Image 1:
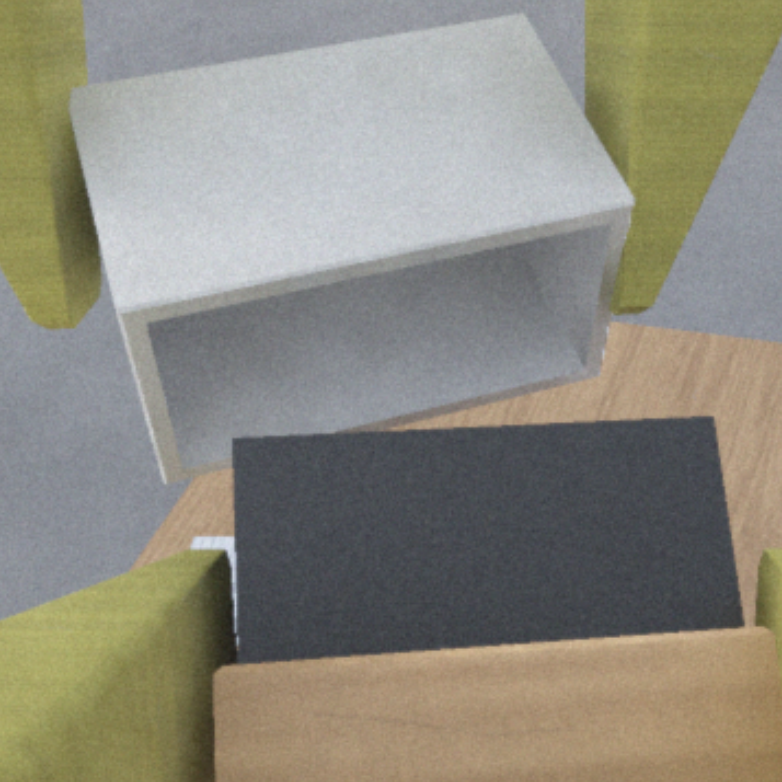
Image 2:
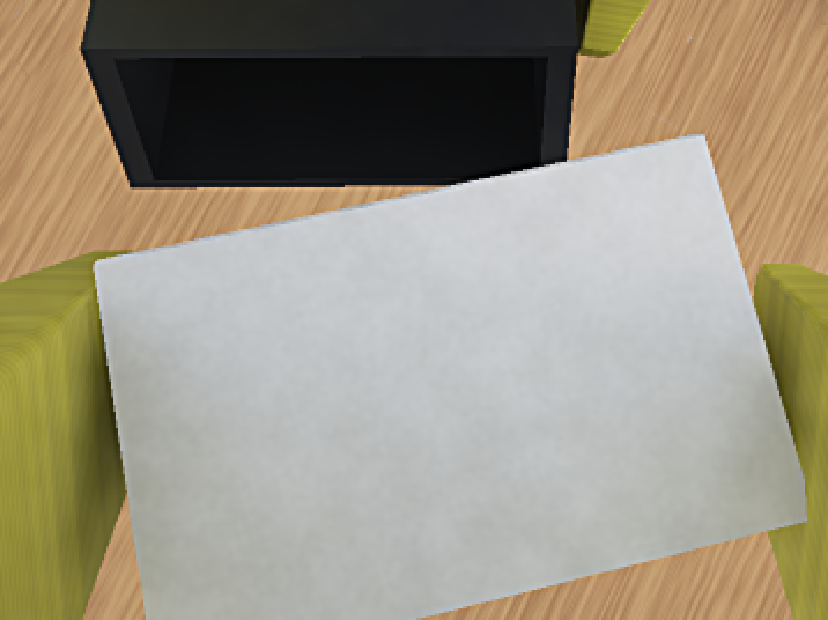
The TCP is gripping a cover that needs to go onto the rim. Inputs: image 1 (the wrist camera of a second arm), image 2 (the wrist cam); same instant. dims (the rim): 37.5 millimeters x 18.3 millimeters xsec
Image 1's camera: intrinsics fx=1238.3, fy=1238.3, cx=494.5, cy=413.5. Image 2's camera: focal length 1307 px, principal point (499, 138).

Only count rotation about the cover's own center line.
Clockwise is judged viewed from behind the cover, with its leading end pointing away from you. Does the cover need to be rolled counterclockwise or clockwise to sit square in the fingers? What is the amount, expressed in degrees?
counterclockwise, 1°

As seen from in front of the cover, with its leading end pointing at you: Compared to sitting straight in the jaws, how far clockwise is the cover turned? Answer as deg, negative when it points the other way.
-1
